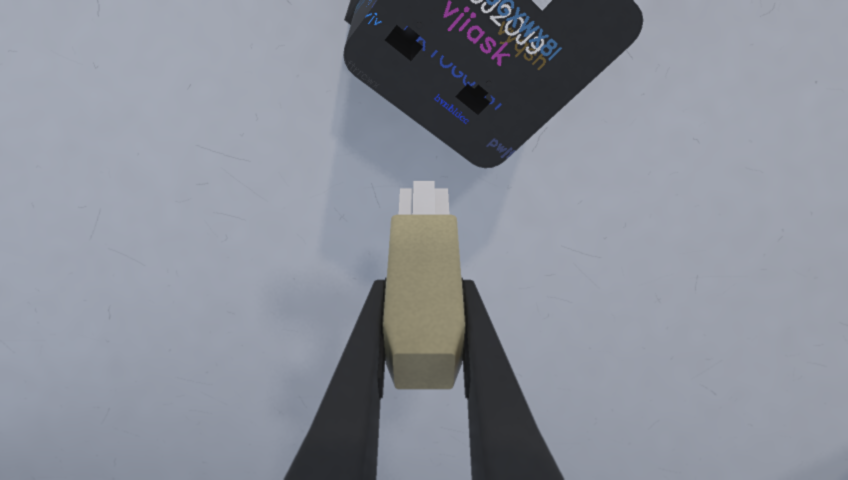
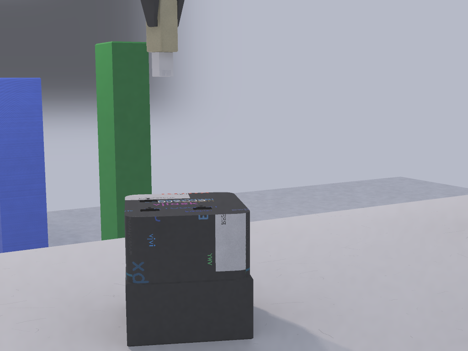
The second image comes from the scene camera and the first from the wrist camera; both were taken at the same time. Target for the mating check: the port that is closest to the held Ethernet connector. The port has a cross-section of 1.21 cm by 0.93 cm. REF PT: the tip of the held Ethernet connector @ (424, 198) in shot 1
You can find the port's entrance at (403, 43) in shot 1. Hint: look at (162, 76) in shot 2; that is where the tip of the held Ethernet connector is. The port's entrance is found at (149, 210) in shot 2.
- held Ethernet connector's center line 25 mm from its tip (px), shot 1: (424, 268)
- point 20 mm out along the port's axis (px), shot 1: (402, 66)
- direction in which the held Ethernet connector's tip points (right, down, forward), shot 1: [0.00, -0.65, 0.76]
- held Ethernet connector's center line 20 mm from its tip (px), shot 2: (162, 43)
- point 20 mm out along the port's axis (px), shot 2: (149, 179)
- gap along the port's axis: 83.9 mm
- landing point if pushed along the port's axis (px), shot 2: (165, 209)
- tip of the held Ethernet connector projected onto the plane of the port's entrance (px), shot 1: (424, 62)
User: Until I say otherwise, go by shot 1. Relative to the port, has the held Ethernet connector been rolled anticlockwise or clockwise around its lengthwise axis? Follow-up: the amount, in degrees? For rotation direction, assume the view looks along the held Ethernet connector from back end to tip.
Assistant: 40° anticlockwise
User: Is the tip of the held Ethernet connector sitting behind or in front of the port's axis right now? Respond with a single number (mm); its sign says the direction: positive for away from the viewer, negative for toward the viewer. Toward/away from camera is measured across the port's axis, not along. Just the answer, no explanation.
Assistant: 6.5
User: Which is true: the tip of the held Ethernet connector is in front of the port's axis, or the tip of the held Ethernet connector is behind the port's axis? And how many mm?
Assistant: 6.5 mm behind
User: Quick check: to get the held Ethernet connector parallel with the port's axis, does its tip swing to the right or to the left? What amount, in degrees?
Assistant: 0°
